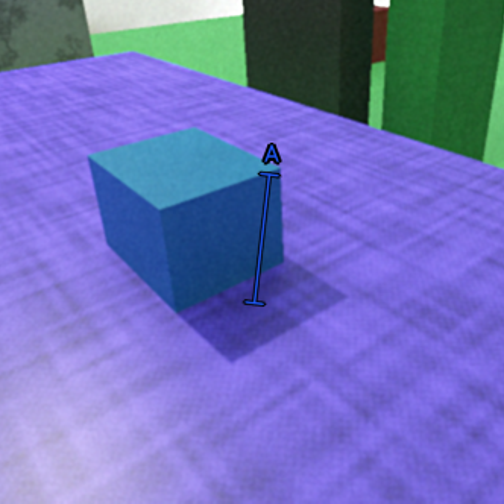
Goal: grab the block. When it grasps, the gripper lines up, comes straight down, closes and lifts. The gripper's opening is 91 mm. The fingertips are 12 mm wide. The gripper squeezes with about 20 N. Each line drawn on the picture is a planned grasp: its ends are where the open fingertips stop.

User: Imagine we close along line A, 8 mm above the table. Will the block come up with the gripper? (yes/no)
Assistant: no
